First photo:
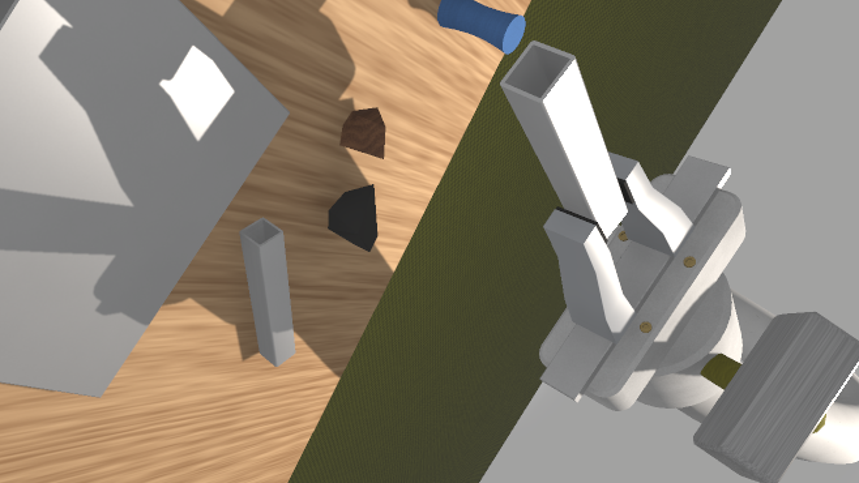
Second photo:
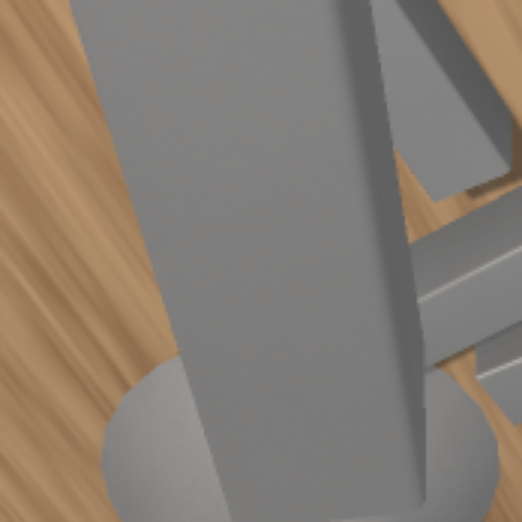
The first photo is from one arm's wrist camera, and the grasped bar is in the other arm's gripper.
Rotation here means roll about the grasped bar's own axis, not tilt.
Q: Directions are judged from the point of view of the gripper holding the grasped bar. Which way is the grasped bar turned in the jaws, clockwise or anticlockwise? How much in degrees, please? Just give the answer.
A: 5° anticlockwise
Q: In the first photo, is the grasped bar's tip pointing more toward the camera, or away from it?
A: toward
